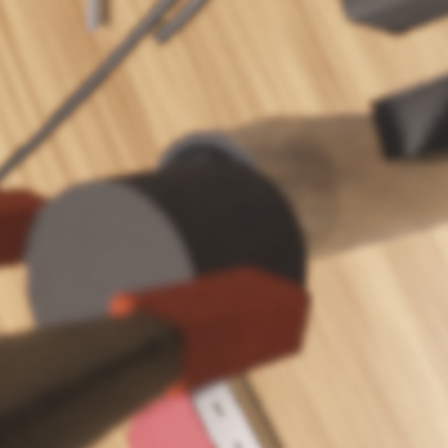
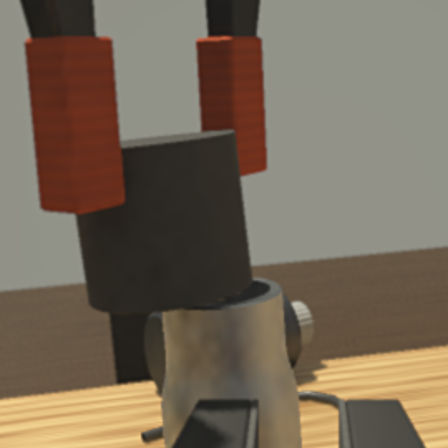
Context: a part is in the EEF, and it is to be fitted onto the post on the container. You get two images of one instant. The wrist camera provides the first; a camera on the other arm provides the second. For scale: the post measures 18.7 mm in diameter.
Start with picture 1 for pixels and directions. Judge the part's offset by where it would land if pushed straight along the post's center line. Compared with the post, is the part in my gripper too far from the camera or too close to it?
It's too close to the camera.
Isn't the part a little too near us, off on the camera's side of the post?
Yes
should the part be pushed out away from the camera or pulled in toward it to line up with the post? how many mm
pushed out away from the camera, 2.4 mm
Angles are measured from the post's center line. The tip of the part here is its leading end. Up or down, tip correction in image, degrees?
Down 3°
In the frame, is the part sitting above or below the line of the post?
Below
